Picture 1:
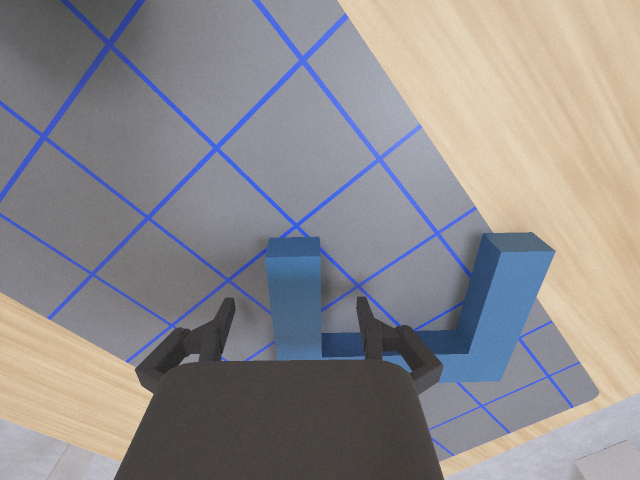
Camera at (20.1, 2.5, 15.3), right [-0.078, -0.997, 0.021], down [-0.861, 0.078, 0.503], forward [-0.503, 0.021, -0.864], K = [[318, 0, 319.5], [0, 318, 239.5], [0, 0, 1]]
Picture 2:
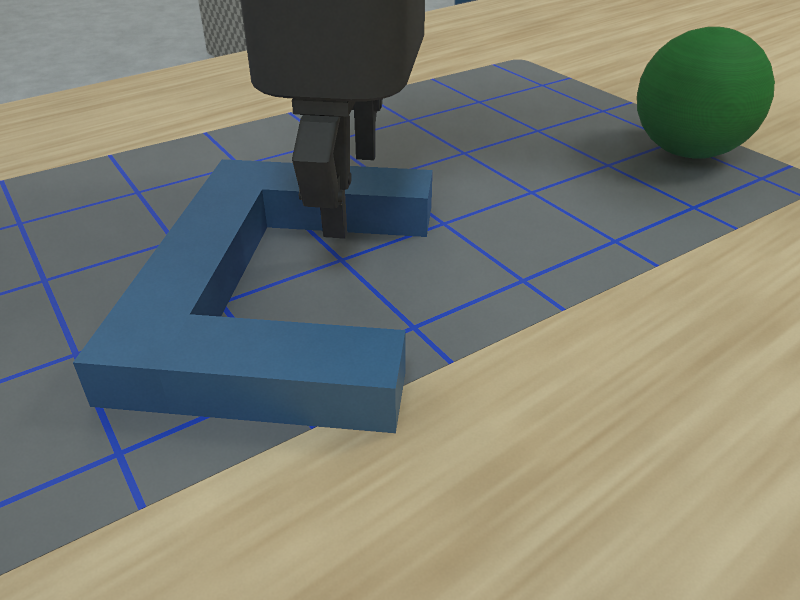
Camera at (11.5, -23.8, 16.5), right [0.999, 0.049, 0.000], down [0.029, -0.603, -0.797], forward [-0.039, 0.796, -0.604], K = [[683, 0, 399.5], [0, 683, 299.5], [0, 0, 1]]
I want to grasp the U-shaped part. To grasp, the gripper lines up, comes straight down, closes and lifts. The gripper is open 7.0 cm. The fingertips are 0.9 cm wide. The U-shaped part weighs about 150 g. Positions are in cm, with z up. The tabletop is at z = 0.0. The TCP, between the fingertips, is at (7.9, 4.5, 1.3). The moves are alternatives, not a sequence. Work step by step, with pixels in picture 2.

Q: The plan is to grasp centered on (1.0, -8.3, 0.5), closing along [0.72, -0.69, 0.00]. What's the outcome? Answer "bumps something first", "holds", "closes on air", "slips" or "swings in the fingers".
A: Open fingertips: (61, 345) and (155, 457)
Their height above the table: 0.5 cm
Way in: clear.
The fingers overlap it by 1.5 cm from their tips.
They meet a corner or a slope.
That's too steep for friction to hold.
Answer: slips

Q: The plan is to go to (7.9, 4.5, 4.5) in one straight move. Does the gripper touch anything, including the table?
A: Path of the gripper's tip: (352, 192) to (348, 126)
Height above the table: 1.3 cm to 4.5 cm
Nothing is in the way.
Answer: No

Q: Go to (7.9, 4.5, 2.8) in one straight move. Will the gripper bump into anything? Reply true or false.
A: Path of the gripper's tip: (352, 192) to (350, 162)
Height above the table: 1.3 cm to 2.8 cm
Nothing is in the way.
Answer: false
